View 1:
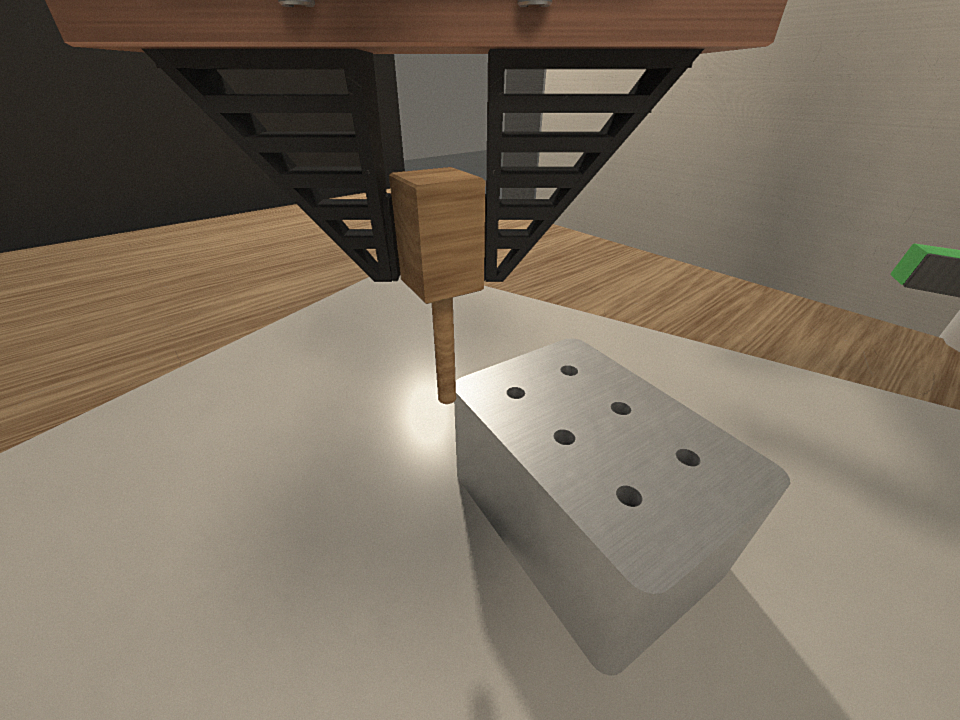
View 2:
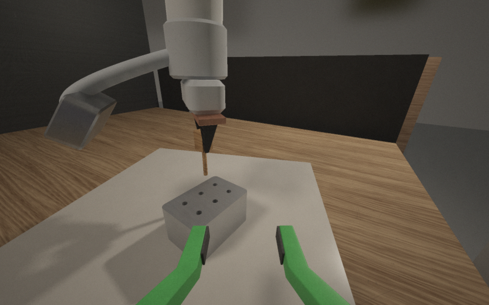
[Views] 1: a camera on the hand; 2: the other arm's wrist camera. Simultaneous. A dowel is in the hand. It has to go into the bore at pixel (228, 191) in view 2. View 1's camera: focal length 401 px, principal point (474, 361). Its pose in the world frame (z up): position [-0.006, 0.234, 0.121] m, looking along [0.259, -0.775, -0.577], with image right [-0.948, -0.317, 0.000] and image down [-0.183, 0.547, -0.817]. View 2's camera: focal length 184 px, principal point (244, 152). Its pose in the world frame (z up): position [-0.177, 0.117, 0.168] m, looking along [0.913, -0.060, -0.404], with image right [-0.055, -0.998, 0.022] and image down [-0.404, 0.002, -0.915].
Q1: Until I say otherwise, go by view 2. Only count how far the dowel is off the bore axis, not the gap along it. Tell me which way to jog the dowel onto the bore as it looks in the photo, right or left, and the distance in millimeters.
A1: Right, 26.6 millimeters

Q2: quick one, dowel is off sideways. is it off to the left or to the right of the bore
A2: to the left

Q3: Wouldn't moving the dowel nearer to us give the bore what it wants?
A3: Yes

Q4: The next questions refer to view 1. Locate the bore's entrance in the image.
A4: (569, 370)

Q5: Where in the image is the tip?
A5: (447, 398)

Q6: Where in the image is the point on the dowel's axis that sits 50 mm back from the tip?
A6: (438, 221)

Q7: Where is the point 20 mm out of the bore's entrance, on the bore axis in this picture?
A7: (578, 317)

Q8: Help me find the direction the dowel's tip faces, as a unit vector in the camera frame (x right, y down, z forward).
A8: [0.00, 0.82, 0.58]

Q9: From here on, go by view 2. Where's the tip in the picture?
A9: (205, 174)

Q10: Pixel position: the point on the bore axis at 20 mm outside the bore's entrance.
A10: (228, 176)

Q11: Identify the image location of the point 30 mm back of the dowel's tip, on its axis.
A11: (204, 153)

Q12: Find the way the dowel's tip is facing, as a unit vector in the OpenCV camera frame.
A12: [-0.02, 0.91, 0.40]

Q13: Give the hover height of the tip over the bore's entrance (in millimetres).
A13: 3.8 mm

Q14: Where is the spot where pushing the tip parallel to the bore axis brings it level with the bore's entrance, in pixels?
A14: (205, 177)

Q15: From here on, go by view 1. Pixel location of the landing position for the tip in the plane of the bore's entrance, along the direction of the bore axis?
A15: (447, 408)

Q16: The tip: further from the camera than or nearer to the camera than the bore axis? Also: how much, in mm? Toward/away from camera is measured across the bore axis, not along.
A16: Nearer, 23.1 mm

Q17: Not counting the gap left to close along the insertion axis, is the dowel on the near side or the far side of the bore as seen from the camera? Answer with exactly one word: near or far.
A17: near
